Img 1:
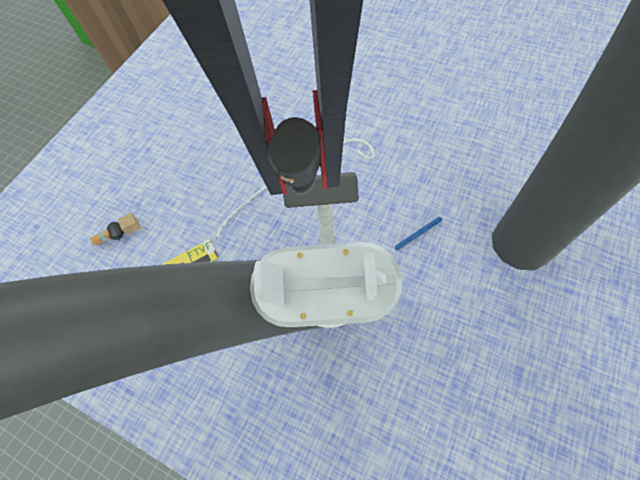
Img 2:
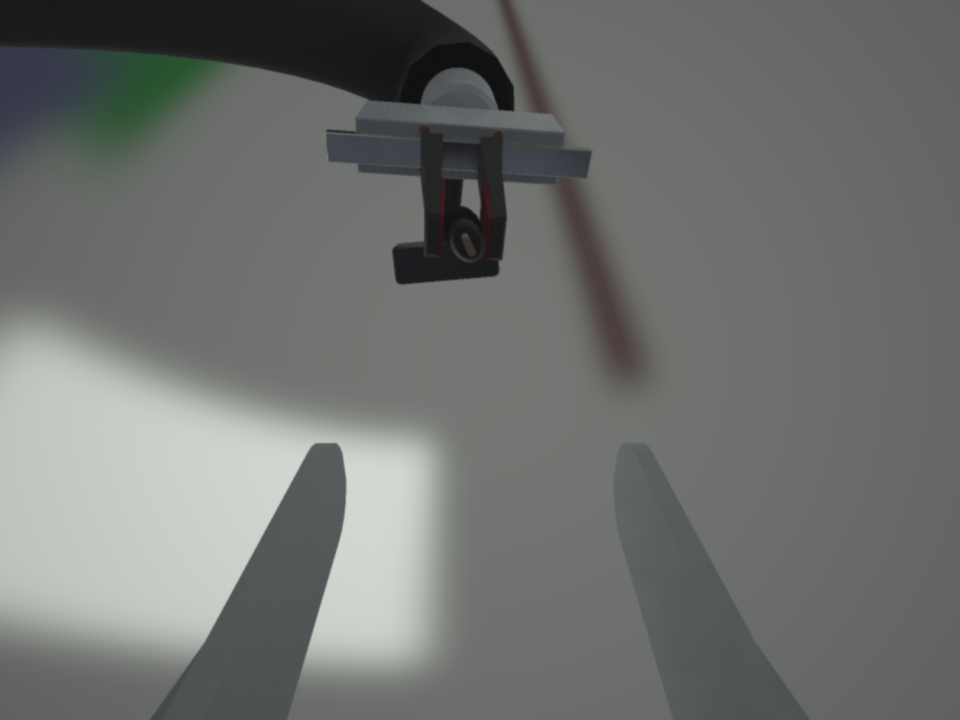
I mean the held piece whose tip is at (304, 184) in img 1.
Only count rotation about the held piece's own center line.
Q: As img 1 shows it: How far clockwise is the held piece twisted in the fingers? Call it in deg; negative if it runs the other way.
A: +28

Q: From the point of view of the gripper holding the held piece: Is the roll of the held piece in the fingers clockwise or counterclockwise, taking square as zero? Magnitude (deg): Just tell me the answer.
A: 28° clockwise

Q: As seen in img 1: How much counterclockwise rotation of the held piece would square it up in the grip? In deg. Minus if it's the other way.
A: +28
